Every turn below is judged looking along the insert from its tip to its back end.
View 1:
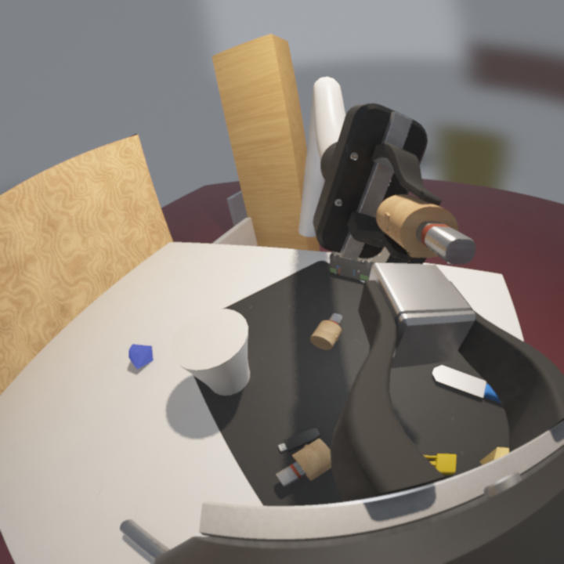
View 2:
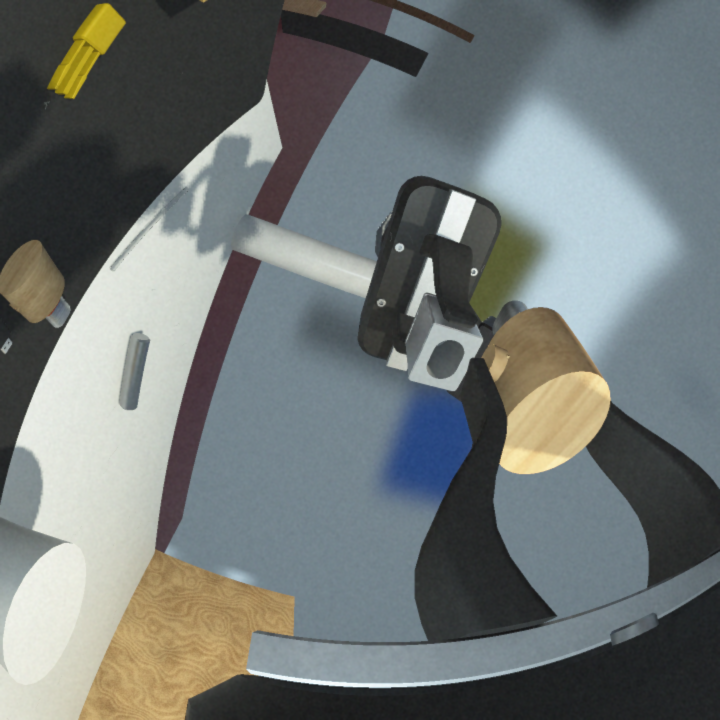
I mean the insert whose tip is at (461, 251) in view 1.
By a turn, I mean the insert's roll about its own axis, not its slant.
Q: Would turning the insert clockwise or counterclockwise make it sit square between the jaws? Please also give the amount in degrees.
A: Clockwise, 15.8°
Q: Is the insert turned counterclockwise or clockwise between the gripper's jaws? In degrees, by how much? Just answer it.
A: Counterclockwise, 15.8°
